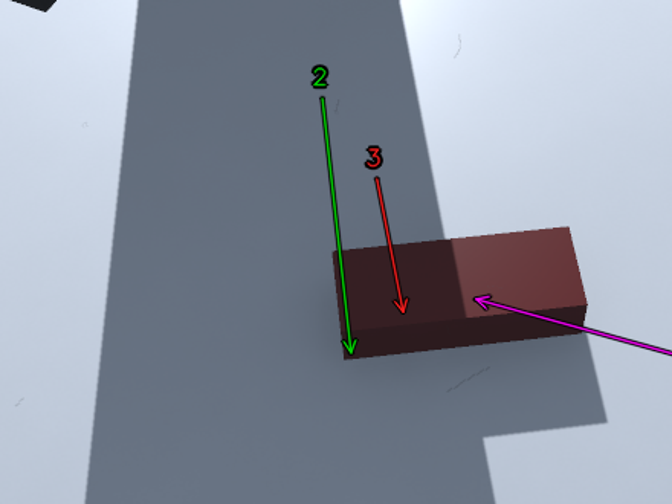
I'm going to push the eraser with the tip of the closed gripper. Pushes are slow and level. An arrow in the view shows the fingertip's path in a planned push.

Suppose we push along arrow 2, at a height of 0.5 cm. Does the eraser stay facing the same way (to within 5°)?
No
